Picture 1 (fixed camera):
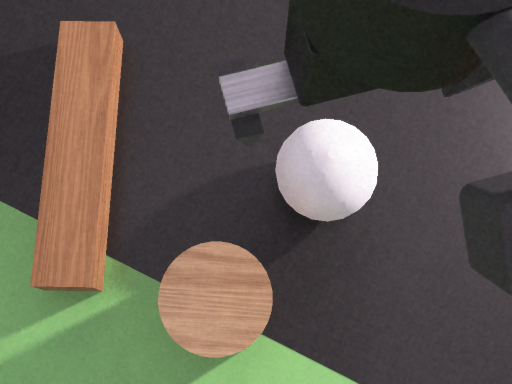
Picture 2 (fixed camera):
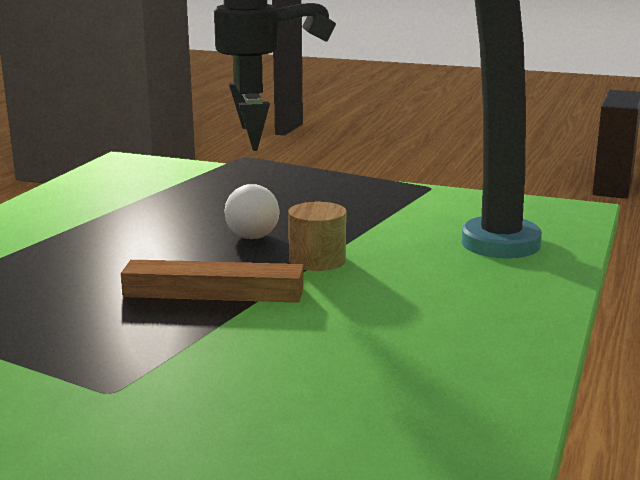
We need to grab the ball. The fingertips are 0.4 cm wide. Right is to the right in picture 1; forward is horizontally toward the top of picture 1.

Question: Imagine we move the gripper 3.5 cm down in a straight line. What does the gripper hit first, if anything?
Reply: Nothing
